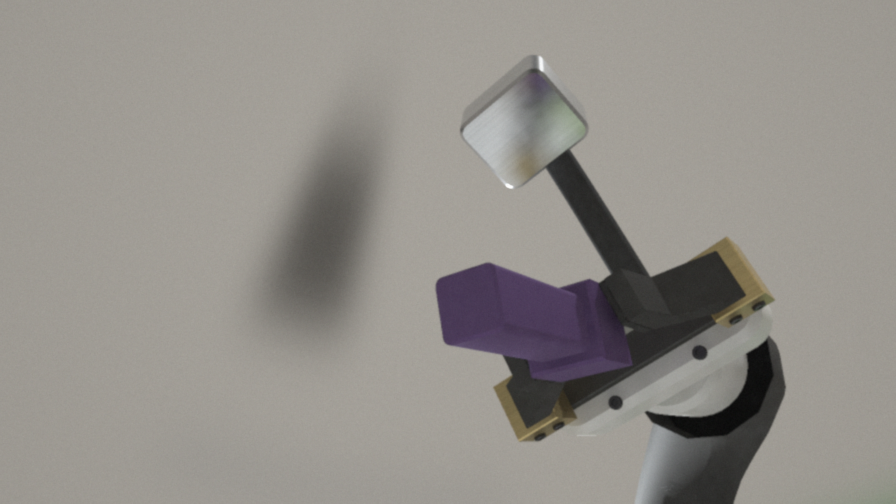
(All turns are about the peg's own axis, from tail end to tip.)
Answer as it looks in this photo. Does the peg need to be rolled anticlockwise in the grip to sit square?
yes
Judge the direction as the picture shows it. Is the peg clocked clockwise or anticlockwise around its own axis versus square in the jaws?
clockwise
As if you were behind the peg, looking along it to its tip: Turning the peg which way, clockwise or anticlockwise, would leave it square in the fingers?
clockwise
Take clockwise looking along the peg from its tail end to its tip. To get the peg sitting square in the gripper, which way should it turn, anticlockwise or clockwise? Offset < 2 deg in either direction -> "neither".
clockwise
